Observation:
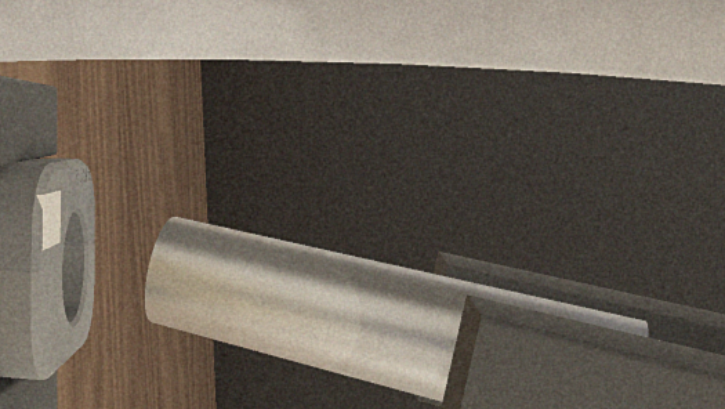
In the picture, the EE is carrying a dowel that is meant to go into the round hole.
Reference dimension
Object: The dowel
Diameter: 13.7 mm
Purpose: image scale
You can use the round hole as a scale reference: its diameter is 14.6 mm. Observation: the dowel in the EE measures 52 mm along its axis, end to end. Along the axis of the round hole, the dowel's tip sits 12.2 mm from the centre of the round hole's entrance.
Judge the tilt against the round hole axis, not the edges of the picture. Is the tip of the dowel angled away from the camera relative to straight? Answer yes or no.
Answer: yes
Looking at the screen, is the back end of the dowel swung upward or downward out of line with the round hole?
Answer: downward
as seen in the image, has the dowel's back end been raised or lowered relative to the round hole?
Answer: it's been lowered.
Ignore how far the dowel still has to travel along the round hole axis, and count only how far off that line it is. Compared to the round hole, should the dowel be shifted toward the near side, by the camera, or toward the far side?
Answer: Toward the far side, 2.6 mm.
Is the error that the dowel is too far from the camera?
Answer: No
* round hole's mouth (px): x=76, y=266
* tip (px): x=164, y=269
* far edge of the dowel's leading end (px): x=179, y=271
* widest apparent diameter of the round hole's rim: 110 px
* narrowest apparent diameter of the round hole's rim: 24 px
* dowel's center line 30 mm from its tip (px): x=411, y=330
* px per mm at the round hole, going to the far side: 1.7
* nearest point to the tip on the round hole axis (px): x=167, y=271
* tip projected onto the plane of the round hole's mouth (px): x=71, y=264
